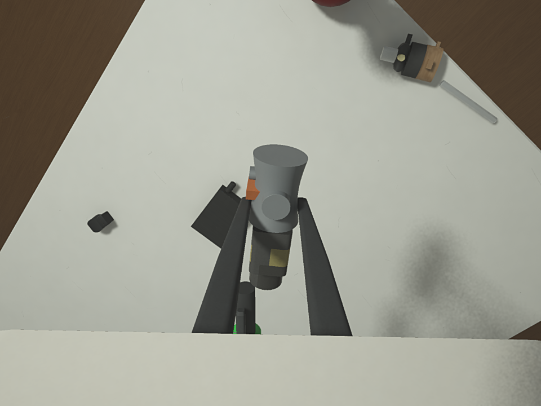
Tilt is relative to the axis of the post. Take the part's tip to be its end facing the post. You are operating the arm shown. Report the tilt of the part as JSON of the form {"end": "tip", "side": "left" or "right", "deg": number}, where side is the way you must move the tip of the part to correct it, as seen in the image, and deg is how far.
{"end": "tip", "side": "right", "deg": 5}
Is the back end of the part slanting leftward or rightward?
It slants rightward.
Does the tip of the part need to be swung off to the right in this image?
Yes.
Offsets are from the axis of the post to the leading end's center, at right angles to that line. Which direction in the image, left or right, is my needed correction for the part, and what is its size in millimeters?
Left, 12.0 mm
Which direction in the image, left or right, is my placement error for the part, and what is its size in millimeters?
Right, 12.0 mm
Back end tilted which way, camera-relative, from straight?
Toward the camera.
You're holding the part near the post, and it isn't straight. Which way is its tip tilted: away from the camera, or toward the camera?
away
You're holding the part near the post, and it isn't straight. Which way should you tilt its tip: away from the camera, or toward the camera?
toward
